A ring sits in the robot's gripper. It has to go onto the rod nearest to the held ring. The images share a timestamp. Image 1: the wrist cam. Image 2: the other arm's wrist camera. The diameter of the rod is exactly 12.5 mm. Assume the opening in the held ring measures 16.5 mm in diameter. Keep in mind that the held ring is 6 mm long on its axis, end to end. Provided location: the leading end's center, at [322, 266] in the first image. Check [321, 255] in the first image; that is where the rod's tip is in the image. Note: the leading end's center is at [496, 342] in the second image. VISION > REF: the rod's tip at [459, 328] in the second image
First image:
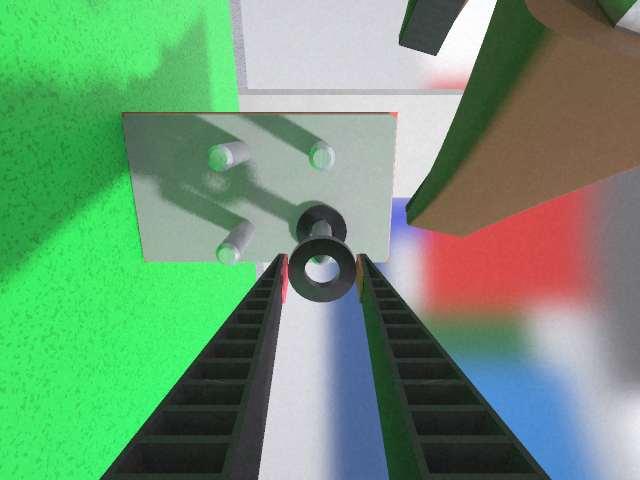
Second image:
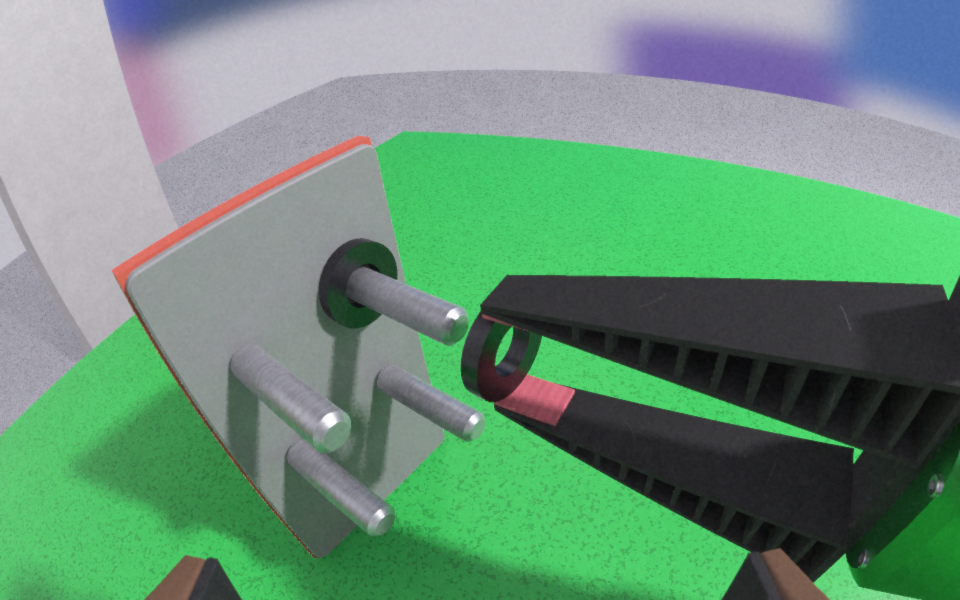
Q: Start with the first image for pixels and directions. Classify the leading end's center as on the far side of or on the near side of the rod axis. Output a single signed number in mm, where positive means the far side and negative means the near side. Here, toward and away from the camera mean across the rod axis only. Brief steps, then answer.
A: The first image: leading end at [322, 266], rod at [321, 255]
The second image: leading end at [496, 342], rod at [459, 328]
Let g be the gap along the axis, d the offset away from the first image's camera, and s the offset to the right in the first image
s ≈ 0.0 mm
In the first image it looks 5.3 mm out along the axis: 0.34 g + 0.94 d = 5.3
In the second image it looks 11.2 mm out along the axis: 0.83 g + 0.35 d - 0.44 s = 11.2
Solving: g = 13.1 mm, d = 0.9 mm
Final answer: 0.9
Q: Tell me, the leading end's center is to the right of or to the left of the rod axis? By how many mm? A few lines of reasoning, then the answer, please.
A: Leading end at [322, 266], rod at [321, 255]
Gap along the axis ≈ 13.2 mm
Pushed straight on, it lands at [321, 257]
Its miss has a component of 0.0 px right
Scale that way ≈ 1.94 px/mm
Offset = 0.0 / 1.94 = 0.0 mm
Final answer: 0.0 mm
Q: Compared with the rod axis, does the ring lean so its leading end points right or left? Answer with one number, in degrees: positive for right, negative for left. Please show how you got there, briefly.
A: Leading end at [322, 266]
10 mm back along its center line: [322, 275]
If it were straight, that would be at [322, 275]
The difference has a component of 0.0 px left
At about 2.2 px/mm, that's 0.0 / 2.2 = 0.0 mm
Its rear end leans asin(0.0 / 10) = 0° that way
Final answer: 0
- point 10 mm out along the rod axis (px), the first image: [321, 262]
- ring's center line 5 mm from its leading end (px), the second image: [510, 349]
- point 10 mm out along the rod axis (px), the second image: [485, 340]
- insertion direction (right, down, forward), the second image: [-0.78, -0.31, 0.54]
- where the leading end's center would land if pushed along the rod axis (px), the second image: [461, 327]
